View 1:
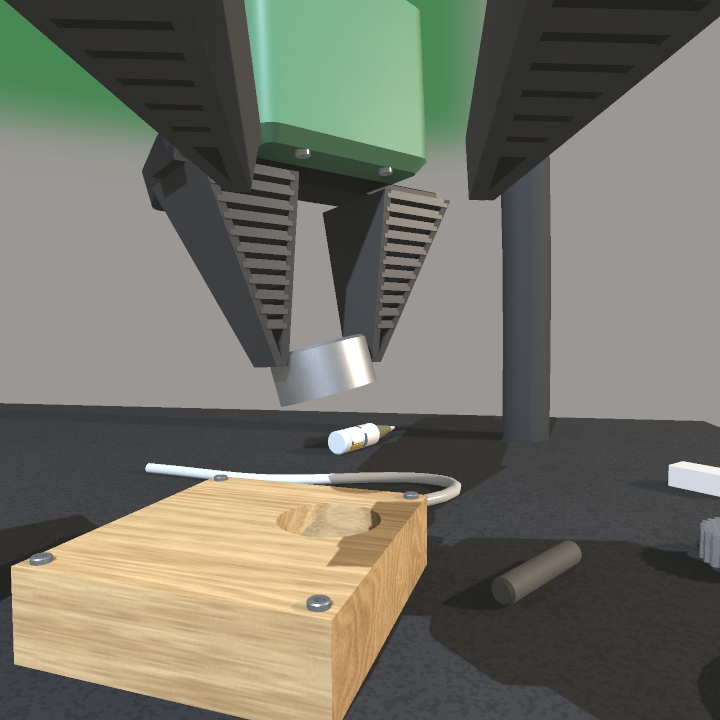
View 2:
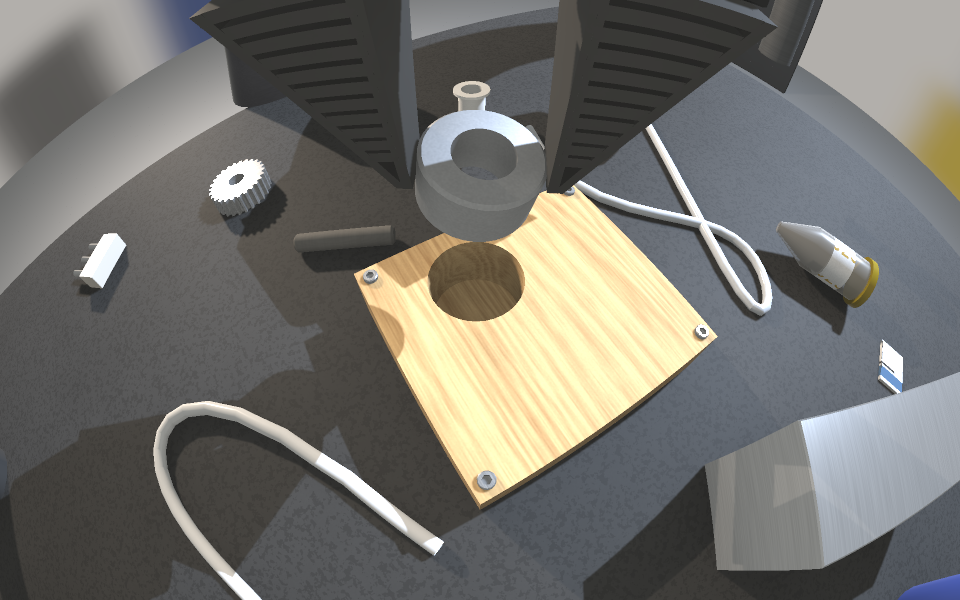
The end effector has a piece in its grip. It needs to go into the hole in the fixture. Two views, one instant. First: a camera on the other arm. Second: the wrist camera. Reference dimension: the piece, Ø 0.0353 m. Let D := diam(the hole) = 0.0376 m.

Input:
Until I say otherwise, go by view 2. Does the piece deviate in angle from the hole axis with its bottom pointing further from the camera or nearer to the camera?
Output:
further
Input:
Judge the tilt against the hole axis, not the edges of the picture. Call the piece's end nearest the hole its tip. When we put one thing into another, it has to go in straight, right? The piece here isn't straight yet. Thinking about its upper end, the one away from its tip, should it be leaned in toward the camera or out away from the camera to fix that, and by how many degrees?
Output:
Out away from the camera, 13 degrees.
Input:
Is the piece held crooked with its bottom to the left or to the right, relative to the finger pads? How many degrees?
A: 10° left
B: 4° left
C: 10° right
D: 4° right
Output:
A
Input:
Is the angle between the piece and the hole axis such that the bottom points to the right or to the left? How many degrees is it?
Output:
9° left
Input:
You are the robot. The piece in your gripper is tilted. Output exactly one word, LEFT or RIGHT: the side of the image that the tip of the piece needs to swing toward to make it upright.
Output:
RIGHT
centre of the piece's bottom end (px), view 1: (329, 393)
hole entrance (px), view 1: (328, 518)
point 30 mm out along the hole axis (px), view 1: (328, 436)
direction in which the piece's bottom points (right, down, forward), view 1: [0.26, 0.96, 0.00]
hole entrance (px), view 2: (476, 278)
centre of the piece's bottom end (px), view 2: (474, 190)
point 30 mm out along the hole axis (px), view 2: (475, 225)
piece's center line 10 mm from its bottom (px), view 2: (480, 169)
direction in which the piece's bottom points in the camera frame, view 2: [-0.17, 0.34, 0.93]
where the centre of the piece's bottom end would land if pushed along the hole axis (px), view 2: (475, 279)
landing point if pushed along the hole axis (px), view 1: (329, 518)
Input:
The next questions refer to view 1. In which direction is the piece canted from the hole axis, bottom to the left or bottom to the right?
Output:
right
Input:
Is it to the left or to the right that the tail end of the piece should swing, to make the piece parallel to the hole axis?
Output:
right
